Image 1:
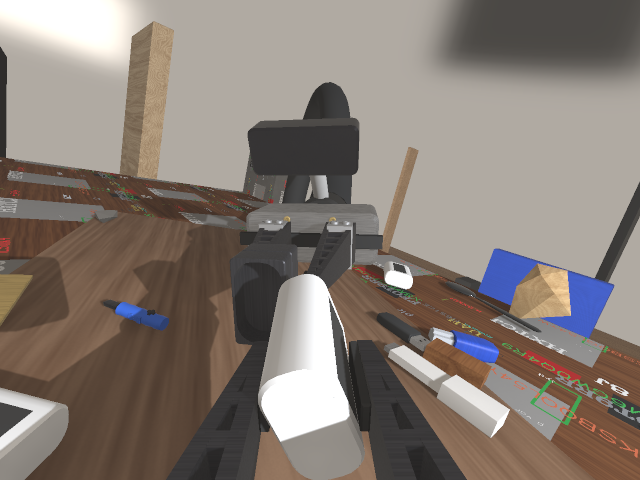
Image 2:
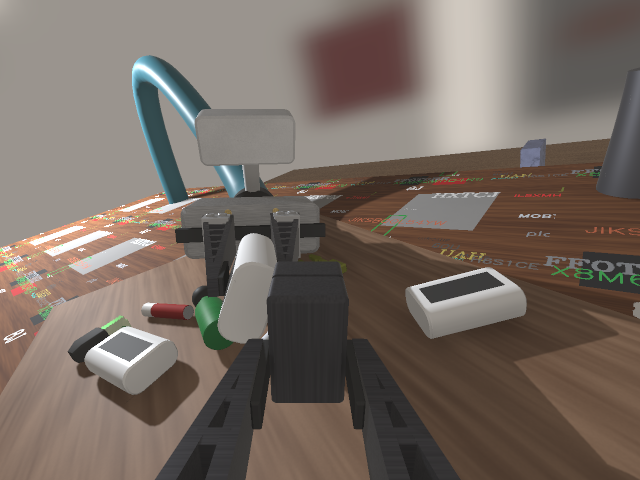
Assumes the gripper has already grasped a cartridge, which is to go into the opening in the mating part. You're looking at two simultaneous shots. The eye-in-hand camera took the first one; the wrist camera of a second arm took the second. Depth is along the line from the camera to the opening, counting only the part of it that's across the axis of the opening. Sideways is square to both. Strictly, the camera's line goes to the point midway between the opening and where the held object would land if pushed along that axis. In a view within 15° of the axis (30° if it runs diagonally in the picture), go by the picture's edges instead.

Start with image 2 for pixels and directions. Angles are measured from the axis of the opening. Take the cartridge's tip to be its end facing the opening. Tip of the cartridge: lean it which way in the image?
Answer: Left
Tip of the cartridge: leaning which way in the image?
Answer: Right
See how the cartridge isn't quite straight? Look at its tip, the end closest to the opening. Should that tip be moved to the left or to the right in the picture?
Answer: Left
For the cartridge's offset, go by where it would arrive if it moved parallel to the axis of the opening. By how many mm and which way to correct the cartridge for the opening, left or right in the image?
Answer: 20.2 mm right
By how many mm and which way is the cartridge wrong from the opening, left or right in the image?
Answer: 20.2 mm left
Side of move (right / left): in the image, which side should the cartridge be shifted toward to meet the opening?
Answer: Right
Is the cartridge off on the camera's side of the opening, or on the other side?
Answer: the other side
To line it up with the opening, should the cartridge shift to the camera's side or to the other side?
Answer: the camera's side
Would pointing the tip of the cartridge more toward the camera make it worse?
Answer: Yes
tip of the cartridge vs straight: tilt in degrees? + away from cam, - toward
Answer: -7°
